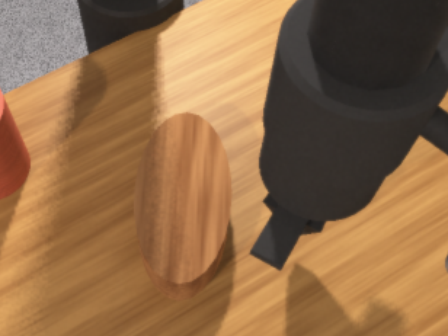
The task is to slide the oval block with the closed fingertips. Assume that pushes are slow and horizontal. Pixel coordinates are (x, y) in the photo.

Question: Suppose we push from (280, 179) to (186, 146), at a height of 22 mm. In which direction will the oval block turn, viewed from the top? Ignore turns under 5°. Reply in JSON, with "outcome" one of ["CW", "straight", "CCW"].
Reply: {"outcome": "CCW"}
